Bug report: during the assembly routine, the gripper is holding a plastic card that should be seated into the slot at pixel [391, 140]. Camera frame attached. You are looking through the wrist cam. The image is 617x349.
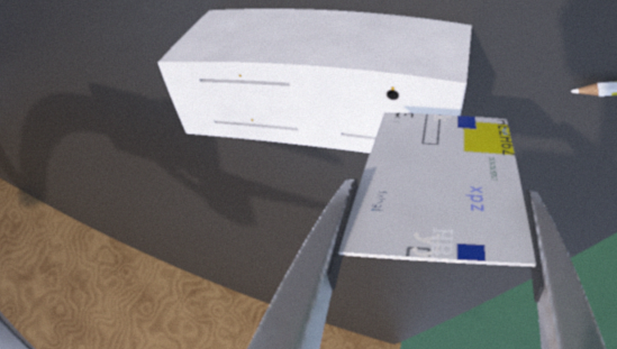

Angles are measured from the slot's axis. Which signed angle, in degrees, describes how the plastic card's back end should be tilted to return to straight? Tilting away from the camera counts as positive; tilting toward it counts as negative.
+13.9°
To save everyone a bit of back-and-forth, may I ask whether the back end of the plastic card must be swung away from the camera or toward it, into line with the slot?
Away
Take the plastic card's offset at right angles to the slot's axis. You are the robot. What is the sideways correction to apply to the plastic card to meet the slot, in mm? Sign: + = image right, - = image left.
-23.0 mm
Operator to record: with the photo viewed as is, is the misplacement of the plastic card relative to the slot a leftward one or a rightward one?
Rightward
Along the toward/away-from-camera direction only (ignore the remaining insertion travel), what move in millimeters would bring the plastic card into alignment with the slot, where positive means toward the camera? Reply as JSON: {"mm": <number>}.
{"mm": -38.8}
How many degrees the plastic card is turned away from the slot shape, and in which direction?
4.4° counterclockwise
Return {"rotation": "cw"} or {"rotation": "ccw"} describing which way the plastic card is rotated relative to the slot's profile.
{"rotation": "ccw"}
